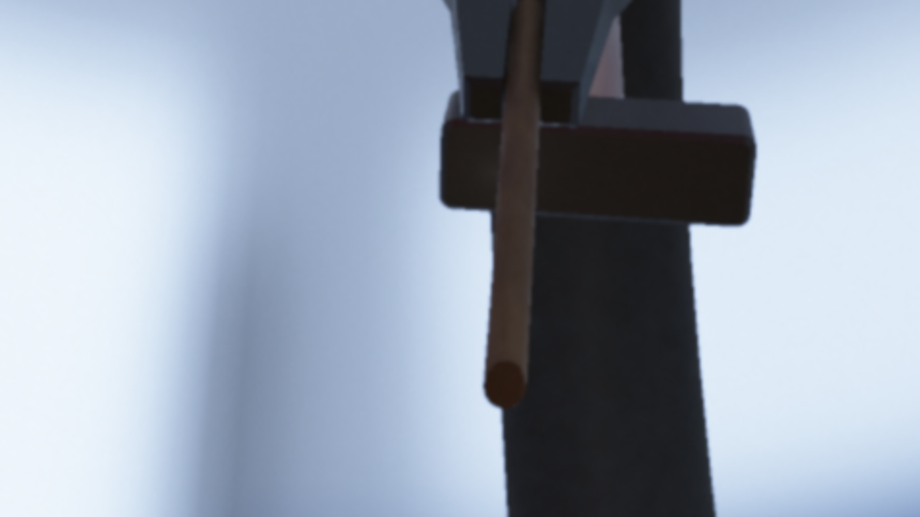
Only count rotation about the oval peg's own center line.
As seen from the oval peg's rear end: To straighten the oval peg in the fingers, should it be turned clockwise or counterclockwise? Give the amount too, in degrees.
5° clockwise
